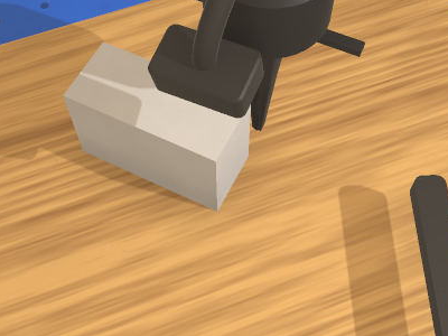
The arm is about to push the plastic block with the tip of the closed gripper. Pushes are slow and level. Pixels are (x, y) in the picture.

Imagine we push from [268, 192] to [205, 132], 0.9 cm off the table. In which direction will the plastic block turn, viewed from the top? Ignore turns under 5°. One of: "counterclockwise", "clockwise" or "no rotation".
counterclockwise
